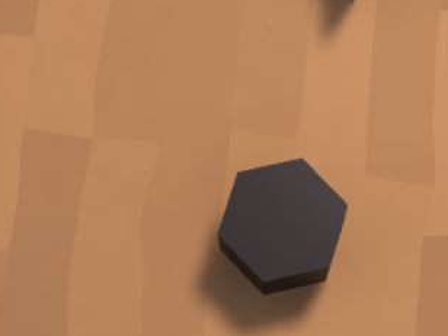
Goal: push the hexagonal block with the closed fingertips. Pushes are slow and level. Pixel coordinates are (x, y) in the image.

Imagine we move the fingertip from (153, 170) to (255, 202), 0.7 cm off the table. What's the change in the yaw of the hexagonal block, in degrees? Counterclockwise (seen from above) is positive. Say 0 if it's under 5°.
-6
